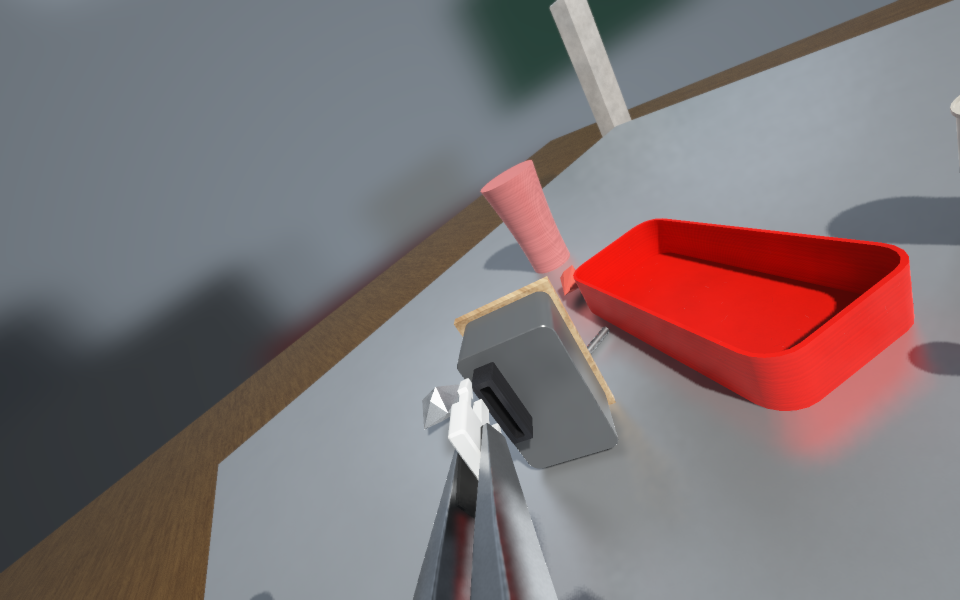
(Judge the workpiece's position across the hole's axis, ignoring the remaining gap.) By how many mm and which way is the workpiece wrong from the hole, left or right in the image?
11.0 mm left
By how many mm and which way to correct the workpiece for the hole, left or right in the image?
11.0 mm right
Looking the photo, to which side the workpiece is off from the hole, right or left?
Left
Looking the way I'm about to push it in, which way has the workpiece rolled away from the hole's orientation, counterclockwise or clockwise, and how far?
Clockwise, 2.0°.
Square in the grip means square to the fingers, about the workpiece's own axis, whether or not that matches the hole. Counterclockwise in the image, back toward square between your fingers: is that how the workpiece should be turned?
Yes
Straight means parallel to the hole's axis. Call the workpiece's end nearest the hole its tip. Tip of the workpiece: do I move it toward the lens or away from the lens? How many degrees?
Toward the lens, 7.8°
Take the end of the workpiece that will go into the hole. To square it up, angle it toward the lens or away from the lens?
Toward the lens
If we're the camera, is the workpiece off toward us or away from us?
toward us
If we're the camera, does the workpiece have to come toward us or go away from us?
away from us
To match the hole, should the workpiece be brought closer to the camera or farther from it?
Farther
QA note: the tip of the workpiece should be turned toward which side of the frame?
Right
